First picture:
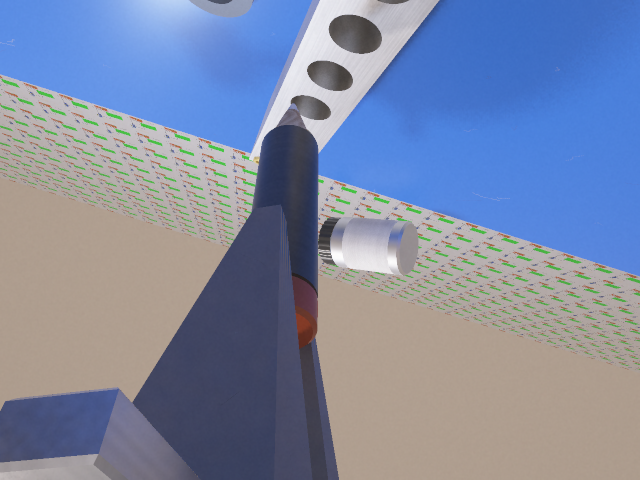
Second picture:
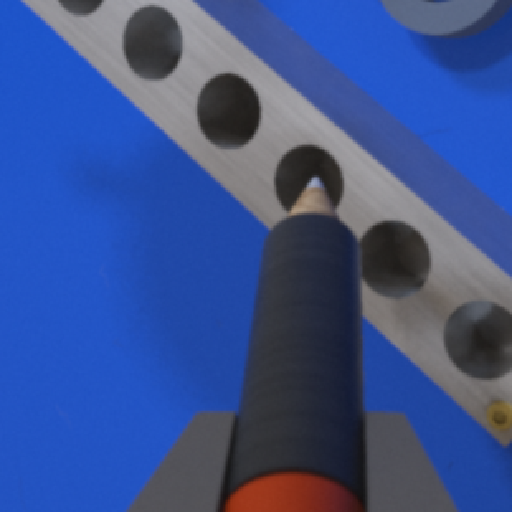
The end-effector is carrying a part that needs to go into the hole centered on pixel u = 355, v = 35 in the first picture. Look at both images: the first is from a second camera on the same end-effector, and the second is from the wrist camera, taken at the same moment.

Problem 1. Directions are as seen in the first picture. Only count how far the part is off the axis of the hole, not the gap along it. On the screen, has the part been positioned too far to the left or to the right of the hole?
It has been positioned too far to the left.
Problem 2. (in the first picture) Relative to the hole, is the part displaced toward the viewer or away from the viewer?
Away from the viewer
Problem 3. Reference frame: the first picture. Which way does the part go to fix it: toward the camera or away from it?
Toward the camera, 17.5 mm.
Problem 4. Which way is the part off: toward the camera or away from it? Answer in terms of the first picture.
Away from the camera, 17.5 mm.
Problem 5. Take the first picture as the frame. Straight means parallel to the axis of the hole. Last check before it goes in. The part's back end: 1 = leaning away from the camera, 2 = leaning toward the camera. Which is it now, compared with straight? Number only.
2
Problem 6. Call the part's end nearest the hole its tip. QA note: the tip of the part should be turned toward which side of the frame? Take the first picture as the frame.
Right
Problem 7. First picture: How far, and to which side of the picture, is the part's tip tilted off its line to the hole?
8° to the left
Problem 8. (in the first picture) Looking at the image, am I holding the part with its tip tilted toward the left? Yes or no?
Yes
